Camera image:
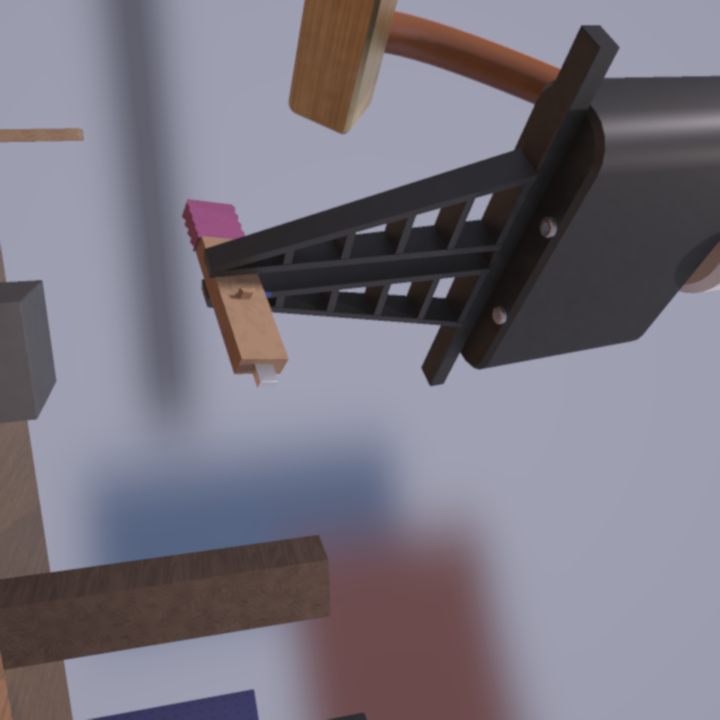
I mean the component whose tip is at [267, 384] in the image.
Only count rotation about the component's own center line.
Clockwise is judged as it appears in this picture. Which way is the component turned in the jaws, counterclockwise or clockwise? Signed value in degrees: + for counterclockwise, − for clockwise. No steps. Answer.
-14.1
